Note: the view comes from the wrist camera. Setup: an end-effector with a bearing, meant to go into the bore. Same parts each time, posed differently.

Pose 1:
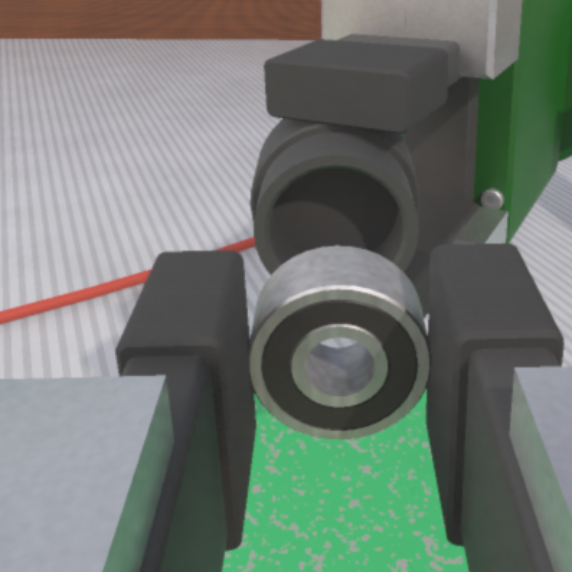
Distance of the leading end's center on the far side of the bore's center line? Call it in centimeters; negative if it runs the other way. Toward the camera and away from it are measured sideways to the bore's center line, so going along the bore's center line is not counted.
0.00
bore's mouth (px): (336, 232)

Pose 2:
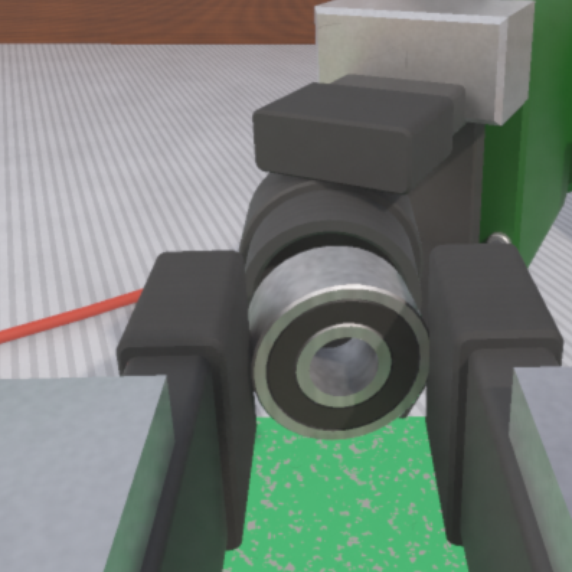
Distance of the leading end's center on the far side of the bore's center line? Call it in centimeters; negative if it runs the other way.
-0.44
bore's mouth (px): (330, 302)
